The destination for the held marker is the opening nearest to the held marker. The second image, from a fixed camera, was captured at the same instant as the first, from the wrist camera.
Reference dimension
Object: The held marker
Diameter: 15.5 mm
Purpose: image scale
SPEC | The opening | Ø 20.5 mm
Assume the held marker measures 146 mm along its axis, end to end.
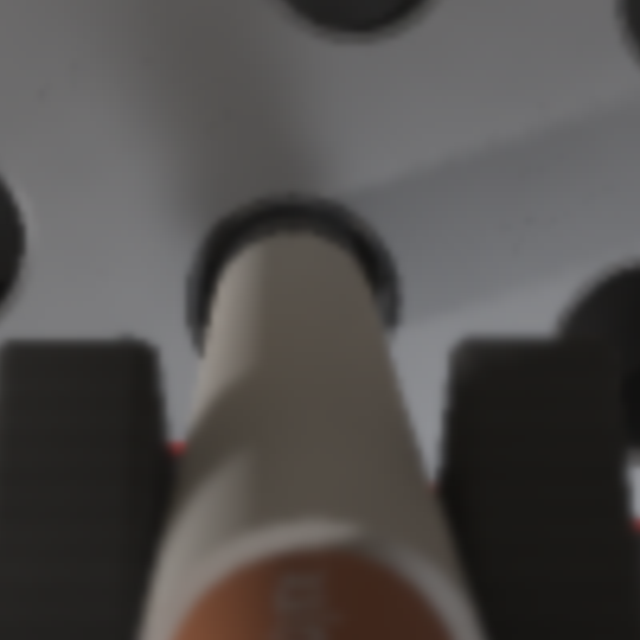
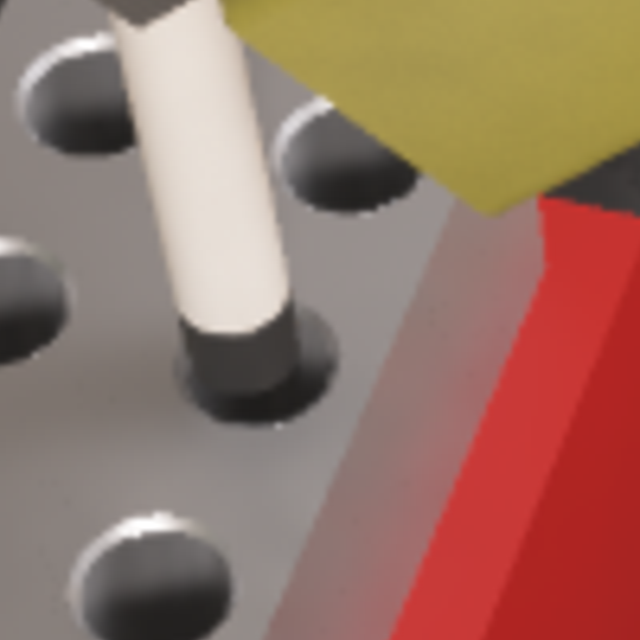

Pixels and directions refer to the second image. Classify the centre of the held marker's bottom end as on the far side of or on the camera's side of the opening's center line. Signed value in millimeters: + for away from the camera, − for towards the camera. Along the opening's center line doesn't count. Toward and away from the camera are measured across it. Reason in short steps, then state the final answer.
Leading end at [245, 354], opening at [257, 362]
Gap along the axis ≈ 1.5 mm
Pushed straight in, it lands at [246, 361]
Its miss has a component of 2.8 px away from the camera
Scale that way ≈ 5.65 px/mm
Offset = 2.8 / 5.65 = 0.5 mm
Answer: +0.5
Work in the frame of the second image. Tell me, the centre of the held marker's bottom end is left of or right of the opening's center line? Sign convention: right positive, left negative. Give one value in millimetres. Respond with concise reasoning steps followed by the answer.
Leading end at [245, 354], opening at [257, 362]
Gap along the axis ≈ 1.5 mm
Pushed straight in, it lands at [246, 361]
Its miss has a component of 10.5 px left
Scale that way ≈ 7.27 px/mm
Offset = 10.5 / 7.27 = 1.4 mm
Answer: -1.4
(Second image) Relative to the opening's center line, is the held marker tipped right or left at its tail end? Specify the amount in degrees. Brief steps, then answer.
Leading end at [245, 354]
50 mm back along its center line: [195, 118]
If it were straight, that would be at [194, 120]
The difference has a component of 0.9 px right
At about 7.78 px/mm, that's 0.9 / 7.78 = 0.1 mm
Its tail end leans asin(0.1 / 50) = 0° that way
Answer: 0 deg
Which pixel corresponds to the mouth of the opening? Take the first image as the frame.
[292, 301]
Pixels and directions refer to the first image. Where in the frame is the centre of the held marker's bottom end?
[292, 289]
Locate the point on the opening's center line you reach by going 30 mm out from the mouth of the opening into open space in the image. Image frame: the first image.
[293, 352]
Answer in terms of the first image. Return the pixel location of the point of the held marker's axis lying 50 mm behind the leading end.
[297, 381]
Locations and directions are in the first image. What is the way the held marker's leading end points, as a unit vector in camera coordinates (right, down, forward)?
[-0.01, -0.08, 1.00]
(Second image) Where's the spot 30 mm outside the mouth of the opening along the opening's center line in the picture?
[228, 225]
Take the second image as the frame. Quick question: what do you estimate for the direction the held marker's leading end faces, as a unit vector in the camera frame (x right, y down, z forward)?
[-0.02, 0.57, 0.82]
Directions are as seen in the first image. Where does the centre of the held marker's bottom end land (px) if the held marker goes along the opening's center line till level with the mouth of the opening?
[292, 287]
